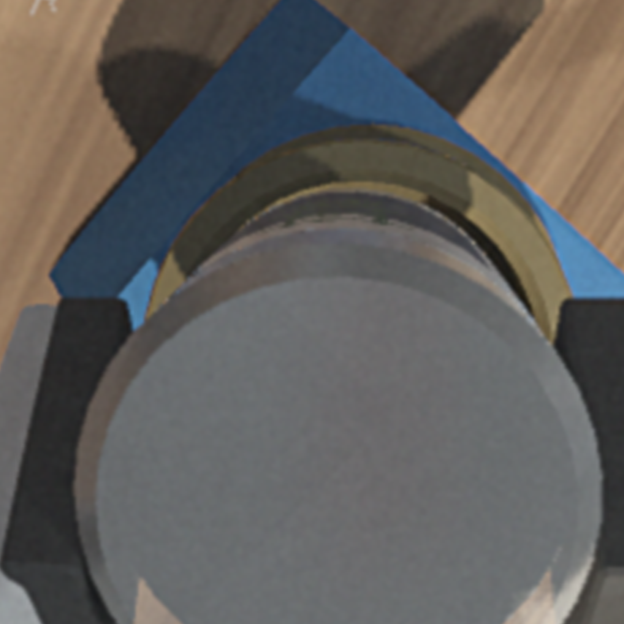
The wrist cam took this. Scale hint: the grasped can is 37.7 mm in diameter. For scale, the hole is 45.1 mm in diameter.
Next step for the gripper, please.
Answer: Move the grasped can 3.7 mm toward the bottom of the picture. Then slide it straight in.
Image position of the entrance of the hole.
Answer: (359, 364)
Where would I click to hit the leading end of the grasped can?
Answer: (350, 350)
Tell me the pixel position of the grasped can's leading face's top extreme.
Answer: (350, 204)
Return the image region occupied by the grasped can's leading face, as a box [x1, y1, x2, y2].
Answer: [205, 205, 495, 488]
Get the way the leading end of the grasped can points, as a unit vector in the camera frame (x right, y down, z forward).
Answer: [0.00, -0.13, 0.99]
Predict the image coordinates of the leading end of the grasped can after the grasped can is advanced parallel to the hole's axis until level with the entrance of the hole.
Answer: (355, 335)
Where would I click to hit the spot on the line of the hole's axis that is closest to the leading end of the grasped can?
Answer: (355, 381)
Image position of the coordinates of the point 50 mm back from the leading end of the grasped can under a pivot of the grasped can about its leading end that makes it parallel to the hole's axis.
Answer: (314, 475)
